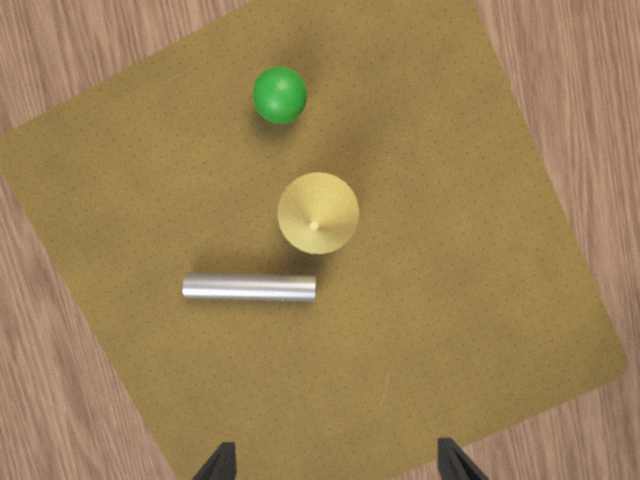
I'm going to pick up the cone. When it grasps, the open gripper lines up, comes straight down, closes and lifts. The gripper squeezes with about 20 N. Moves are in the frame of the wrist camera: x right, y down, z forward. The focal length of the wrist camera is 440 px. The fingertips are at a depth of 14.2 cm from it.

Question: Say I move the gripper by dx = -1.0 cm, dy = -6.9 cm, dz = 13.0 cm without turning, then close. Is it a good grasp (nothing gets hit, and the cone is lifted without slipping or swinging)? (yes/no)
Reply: no

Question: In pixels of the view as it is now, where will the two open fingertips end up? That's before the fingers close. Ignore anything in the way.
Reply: (259, 242) and (364, 238)

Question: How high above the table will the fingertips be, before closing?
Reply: 8.0 cm
